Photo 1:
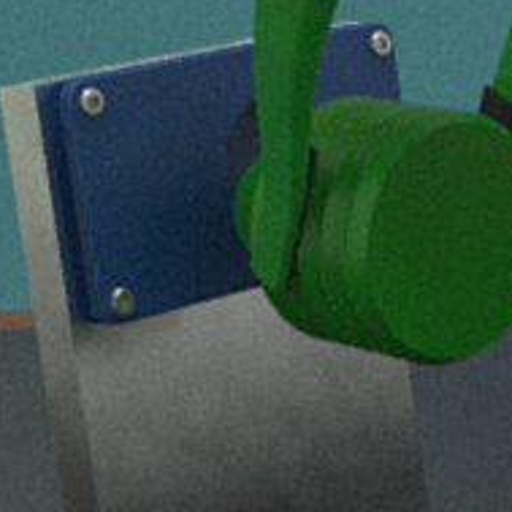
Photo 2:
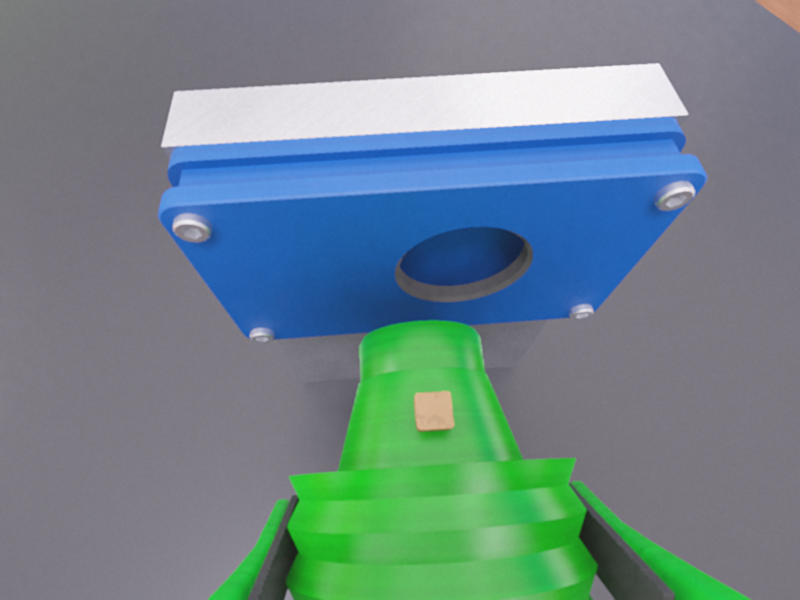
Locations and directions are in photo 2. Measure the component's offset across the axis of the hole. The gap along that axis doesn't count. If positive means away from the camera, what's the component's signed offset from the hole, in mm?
+9.1 mm
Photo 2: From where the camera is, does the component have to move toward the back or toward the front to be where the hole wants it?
front
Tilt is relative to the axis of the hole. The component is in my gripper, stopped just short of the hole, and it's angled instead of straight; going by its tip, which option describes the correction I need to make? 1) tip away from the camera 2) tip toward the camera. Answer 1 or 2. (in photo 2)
1
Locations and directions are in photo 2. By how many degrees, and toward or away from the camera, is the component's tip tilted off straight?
6 degrees, toward the camera.
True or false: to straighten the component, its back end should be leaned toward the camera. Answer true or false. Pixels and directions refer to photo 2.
true
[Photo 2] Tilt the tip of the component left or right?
Left
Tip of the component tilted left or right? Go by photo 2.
Right
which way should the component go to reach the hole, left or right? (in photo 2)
right
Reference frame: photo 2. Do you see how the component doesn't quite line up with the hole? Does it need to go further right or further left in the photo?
It needs to go further right.
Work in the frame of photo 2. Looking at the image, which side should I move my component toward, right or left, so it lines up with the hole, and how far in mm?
Right, 12.3 mm
